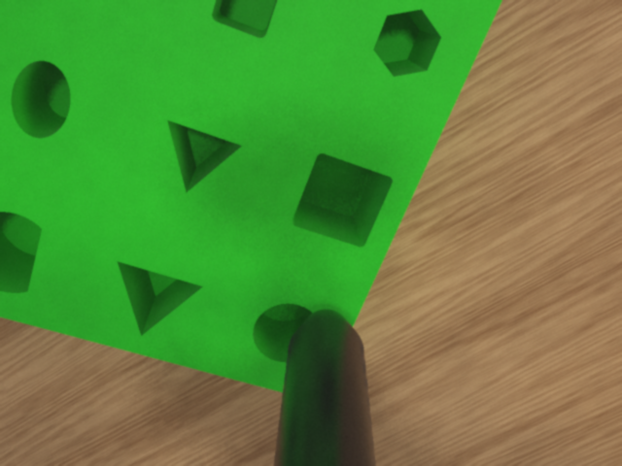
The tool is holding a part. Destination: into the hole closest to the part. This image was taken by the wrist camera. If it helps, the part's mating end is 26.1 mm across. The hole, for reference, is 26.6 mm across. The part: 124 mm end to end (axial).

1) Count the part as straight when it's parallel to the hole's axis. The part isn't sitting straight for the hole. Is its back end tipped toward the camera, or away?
Toward
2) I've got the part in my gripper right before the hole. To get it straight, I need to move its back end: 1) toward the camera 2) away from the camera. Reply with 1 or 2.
2
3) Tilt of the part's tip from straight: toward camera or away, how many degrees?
Away, 3°
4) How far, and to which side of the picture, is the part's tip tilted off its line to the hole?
5° to the right
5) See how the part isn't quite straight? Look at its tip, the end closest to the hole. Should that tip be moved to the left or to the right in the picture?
Left
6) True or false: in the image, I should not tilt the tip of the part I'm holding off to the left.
False
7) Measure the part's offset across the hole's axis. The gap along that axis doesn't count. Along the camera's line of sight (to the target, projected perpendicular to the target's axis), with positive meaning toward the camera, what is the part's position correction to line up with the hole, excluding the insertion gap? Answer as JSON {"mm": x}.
{"mm": -7.0}
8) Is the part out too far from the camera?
No
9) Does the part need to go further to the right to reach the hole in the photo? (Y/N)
N
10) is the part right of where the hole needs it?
yes
